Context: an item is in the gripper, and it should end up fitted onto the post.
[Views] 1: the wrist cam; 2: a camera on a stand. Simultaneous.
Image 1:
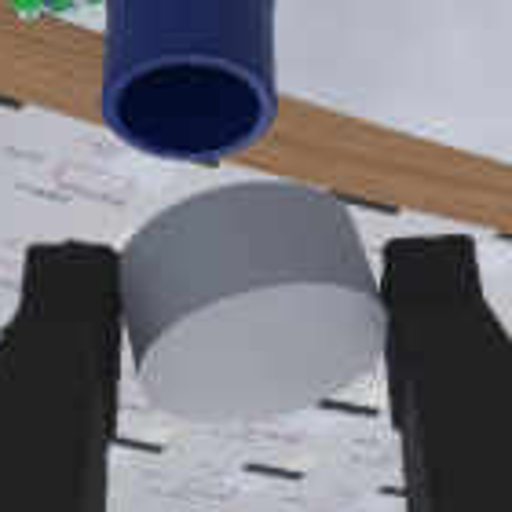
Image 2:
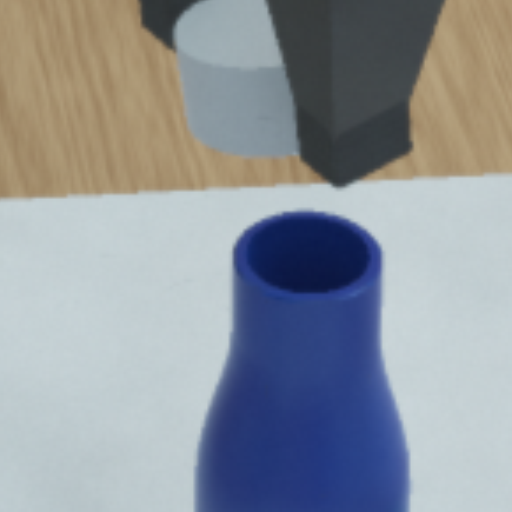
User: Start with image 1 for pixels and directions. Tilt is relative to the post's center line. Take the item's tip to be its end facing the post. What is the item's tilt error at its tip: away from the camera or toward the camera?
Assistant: The tip is off by 2.0° away from the camera.
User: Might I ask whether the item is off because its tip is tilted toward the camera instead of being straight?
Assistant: No
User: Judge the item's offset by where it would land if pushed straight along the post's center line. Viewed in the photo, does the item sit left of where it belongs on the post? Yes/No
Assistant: No
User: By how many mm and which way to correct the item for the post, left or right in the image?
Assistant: 5.2 mm left
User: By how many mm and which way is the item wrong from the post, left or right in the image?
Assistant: 5.2 mm right
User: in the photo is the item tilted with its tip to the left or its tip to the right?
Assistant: left
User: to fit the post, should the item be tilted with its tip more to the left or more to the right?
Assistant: right
